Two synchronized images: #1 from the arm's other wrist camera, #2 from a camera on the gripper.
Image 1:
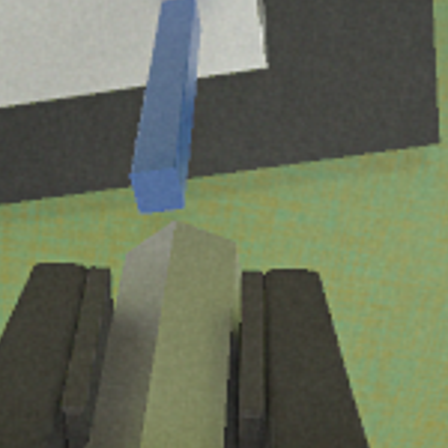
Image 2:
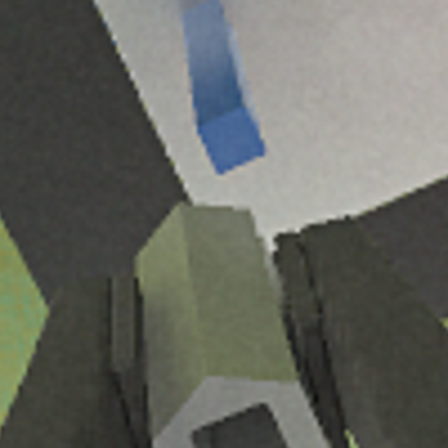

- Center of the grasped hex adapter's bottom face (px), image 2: (206, 262)
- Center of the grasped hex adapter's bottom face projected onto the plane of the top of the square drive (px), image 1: (195, 164)
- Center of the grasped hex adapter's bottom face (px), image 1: (186, 273)
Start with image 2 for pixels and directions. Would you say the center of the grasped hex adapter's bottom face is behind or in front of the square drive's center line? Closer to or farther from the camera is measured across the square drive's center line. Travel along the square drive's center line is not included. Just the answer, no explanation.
Behind
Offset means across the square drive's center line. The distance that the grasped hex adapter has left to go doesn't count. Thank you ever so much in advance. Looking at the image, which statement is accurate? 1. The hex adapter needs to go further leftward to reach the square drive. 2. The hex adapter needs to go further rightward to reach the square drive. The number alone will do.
2
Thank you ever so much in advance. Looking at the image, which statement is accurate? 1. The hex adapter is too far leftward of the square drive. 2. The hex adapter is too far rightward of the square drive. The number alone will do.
1
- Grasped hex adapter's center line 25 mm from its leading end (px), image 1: (168, 413)
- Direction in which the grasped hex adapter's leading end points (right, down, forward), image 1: [0.03, -0.60, 0.80]
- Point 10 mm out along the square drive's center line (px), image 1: (152, 230)
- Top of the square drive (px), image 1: (157, 191)
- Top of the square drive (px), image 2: (231, 140)
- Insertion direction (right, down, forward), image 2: [0.00, -0.38, 0.93]
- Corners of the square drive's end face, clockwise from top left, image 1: (129, 173), (175, 167), (185, 208), (139, 214)
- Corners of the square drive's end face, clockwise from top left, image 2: (195, 128), (245, 104), (268, 153), (217, 176)
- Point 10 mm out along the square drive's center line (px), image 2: (237, 166)
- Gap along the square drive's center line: 25.6 mm
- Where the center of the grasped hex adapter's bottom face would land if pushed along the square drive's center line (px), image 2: (196, 185)
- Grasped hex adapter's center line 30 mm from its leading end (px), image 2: (231, 393)
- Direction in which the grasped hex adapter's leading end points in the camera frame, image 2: [-0.03, -0.40, 0.92]
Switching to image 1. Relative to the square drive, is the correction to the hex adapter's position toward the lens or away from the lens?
Away from the lens
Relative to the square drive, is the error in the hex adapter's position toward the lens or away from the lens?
Toward the lens
